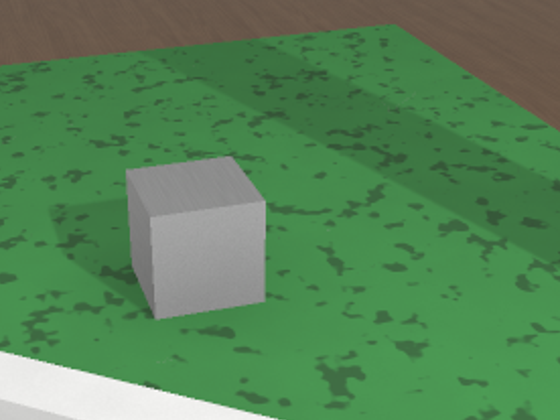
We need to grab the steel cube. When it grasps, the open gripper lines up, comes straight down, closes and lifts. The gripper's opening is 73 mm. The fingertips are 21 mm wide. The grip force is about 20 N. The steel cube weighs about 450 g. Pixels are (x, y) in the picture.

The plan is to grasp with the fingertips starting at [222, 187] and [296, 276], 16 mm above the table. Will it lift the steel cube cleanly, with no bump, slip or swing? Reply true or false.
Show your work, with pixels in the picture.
Way in: clear.
The fingers overlap it by 22 mm from their tips.
Width at the pads: 38 mm
Once gripped, the pads press on it head-on.
Weight: about 450 g
Center of mass: [194, 235], 18 mm horizontally from the middle of where it's gripped
The pads can hold that.
Answer: true
